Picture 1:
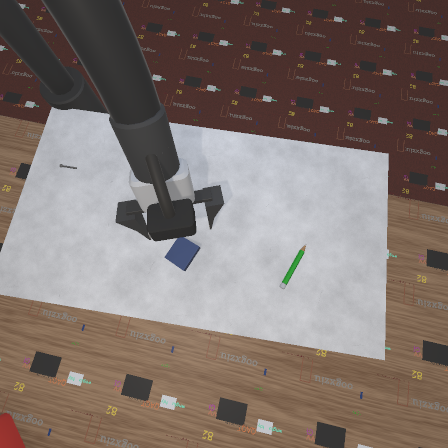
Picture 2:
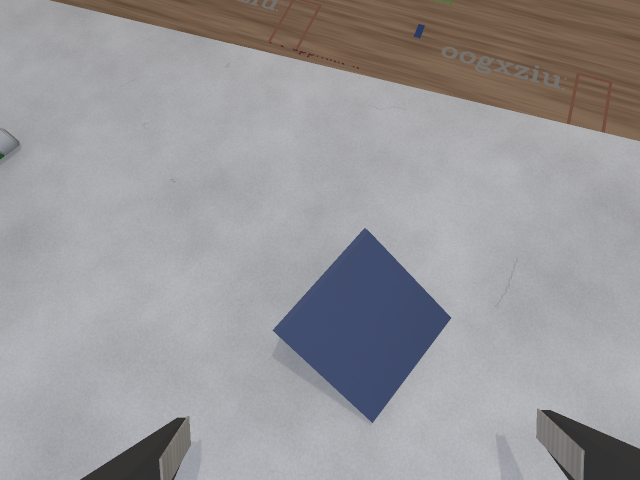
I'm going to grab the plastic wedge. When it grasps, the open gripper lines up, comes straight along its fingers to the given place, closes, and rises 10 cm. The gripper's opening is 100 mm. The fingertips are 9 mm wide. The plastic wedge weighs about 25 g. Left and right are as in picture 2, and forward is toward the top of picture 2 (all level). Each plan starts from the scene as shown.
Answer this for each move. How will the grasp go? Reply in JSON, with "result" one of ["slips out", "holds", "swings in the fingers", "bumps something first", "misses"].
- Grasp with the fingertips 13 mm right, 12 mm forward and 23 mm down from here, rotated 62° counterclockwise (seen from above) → {"result": "slips out"}
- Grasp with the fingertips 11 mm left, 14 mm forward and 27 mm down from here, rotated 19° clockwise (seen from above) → {"result": "bumps something first"}
